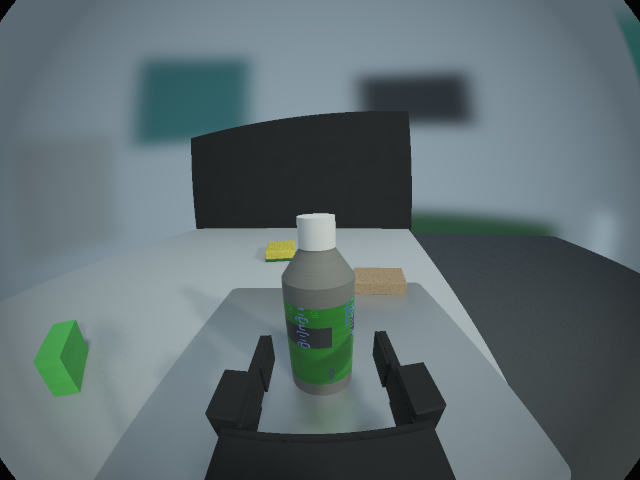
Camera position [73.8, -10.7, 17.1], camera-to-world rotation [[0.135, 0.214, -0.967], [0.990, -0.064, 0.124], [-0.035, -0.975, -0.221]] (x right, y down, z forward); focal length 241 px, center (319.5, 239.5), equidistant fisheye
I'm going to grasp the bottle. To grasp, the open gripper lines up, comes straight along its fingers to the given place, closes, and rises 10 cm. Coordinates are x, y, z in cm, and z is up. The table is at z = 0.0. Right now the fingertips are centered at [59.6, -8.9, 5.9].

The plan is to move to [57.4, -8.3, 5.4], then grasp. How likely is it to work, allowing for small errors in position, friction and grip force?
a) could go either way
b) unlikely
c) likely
c
